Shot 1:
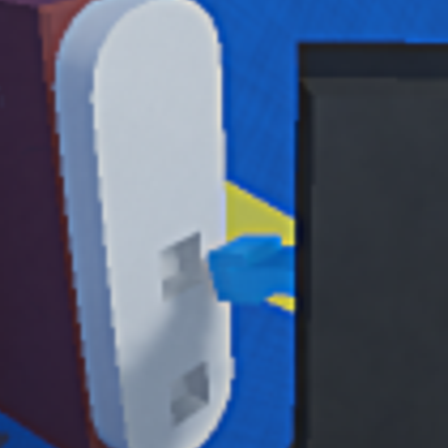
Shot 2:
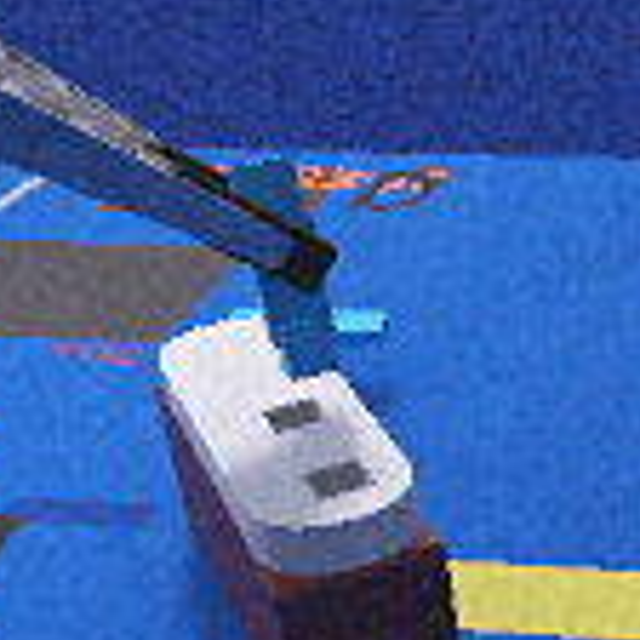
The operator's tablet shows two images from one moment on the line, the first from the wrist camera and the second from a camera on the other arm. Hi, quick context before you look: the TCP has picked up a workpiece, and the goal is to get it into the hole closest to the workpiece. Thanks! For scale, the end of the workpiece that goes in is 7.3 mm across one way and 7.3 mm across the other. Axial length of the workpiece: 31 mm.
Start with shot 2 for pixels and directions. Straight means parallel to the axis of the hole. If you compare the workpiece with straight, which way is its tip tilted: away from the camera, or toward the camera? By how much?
Toward the camera, 17.1 degrees

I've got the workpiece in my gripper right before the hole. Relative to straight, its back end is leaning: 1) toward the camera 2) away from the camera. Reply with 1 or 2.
2

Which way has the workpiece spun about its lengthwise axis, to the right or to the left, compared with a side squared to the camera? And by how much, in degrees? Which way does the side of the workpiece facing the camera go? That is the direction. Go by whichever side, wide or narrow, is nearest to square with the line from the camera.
Can't tell exactly from this view: probably between 37.0° left and 16.0° right. A closer look or another angle would help.

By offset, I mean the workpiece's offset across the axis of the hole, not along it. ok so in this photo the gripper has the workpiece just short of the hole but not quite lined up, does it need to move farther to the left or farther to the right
farther to the left

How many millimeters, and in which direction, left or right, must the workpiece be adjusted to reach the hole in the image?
3.6 mm, left

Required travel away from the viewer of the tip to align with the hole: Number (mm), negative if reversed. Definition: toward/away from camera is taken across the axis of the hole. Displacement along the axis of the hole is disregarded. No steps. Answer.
-0.9

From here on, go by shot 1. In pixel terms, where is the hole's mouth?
(181, 266)

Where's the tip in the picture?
(228, 268)

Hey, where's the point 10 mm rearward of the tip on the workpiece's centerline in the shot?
(279, 269)

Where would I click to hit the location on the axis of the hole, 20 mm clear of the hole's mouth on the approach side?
(289, 312)

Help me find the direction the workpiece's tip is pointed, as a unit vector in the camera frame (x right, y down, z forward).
[-0.73, -0.02, 0.69]

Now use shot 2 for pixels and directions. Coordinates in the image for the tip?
(313, 374)

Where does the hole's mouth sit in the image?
(295, 415)

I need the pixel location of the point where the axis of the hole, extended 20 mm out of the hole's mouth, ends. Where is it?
(270, 290)

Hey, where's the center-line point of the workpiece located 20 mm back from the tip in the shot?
(277, 239)

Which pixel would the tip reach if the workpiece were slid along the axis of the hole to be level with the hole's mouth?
(319, 408)

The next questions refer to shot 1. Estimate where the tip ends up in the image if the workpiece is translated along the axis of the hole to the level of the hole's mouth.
(199, 256)

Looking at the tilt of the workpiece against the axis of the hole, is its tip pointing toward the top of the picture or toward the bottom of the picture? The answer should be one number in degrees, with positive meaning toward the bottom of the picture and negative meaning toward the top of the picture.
13.7

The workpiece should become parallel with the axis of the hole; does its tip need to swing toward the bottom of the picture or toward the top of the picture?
Up
